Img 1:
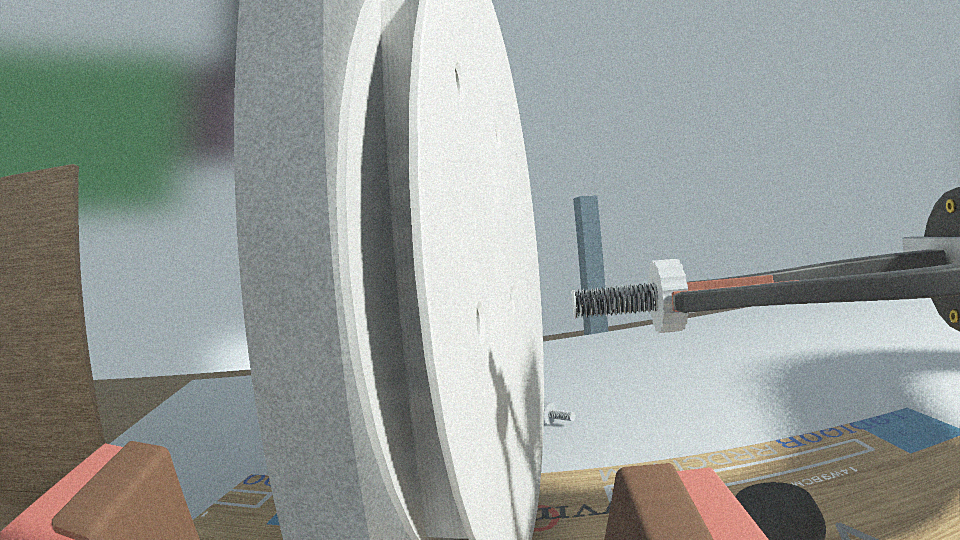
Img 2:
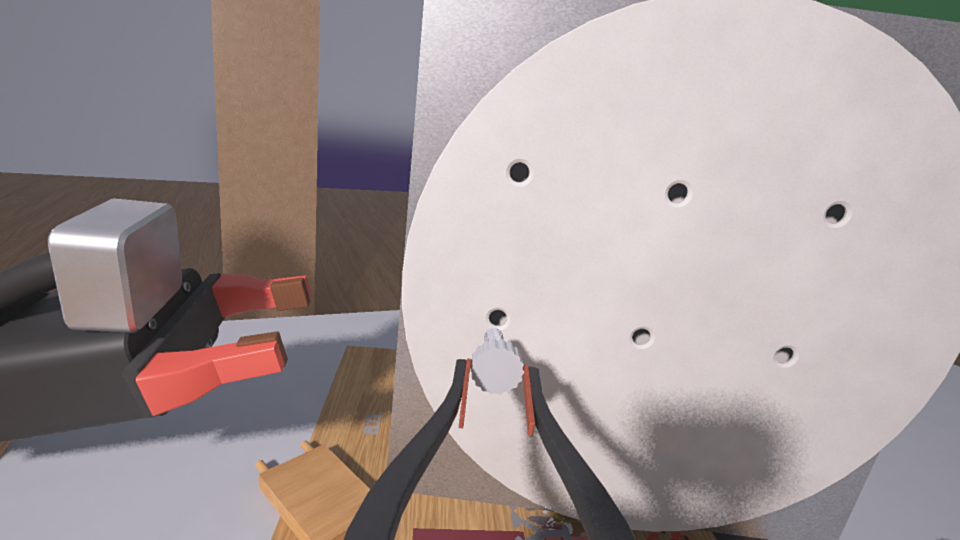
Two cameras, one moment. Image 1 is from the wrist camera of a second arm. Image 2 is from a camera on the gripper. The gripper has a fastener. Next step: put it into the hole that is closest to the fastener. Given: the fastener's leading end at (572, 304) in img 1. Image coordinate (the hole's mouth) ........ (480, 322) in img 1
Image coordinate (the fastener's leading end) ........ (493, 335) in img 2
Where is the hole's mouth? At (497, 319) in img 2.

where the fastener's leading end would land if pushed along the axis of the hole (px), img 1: (478, 311)
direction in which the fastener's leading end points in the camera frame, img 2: [-0.02, -0.31, 0.95]
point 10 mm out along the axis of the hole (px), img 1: (517, 320)
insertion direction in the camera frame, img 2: [0.04, -0.31, 0.95]
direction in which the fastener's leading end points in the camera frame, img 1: [-0.99, 0.08, 0.13]
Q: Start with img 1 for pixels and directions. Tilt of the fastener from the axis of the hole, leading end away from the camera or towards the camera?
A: towards
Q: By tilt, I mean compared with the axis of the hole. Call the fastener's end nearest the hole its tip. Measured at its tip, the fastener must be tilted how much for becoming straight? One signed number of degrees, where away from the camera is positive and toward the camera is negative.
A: +4°
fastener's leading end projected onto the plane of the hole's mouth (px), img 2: (493, 311)
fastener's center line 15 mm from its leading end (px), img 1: (629, 299)
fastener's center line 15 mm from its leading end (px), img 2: (495, 353)
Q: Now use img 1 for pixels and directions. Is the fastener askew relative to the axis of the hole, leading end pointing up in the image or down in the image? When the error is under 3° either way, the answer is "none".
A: none
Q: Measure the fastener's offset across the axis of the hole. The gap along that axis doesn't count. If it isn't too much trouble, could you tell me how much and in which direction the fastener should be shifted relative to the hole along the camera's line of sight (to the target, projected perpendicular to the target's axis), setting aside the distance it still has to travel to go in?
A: 2.7 mm away from the camera
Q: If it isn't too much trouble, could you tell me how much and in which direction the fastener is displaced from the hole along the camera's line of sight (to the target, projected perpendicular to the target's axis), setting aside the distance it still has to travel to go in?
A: 2.7 mm toward the camera
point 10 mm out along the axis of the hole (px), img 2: (497, 328)
